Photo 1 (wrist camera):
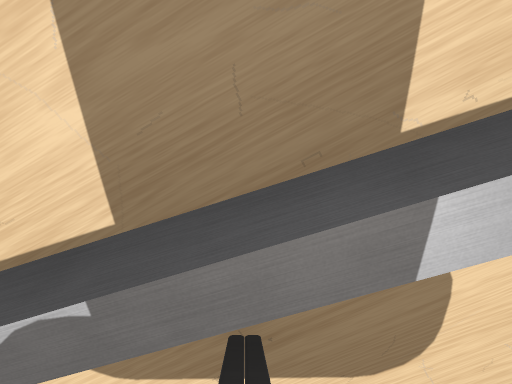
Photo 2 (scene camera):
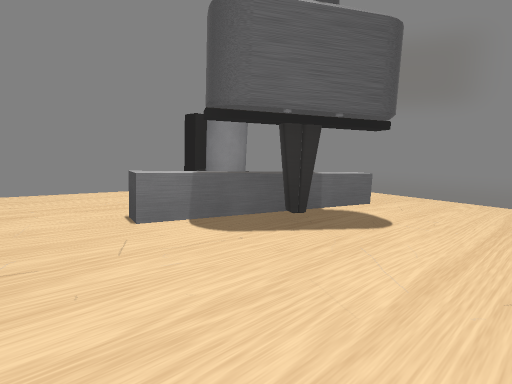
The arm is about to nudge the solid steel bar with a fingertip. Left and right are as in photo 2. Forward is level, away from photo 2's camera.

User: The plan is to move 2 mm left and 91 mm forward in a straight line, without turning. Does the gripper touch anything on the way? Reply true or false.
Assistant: true
